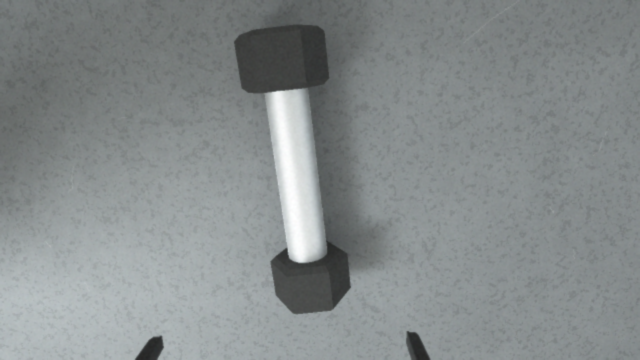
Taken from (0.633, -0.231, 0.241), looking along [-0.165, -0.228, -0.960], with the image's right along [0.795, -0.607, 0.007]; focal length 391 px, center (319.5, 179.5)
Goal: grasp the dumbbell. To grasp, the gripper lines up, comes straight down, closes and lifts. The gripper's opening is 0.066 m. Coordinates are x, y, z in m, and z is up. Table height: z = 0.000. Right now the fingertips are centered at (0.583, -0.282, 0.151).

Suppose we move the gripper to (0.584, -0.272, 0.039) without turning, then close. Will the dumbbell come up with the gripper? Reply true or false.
false

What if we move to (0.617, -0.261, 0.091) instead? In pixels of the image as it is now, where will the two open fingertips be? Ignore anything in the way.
(247, 155) and (415, 153)

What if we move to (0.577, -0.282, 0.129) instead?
(177, 303) and (378, 300)

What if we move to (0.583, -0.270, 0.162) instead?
(108, 338) and (387, 333)

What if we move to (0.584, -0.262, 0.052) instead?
(211, 178) and (343, 176)

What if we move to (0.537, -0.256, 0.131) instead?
(28, 317) and (230, 313)

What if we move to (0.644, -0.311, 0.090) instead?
(375, 210) and (535, 207)
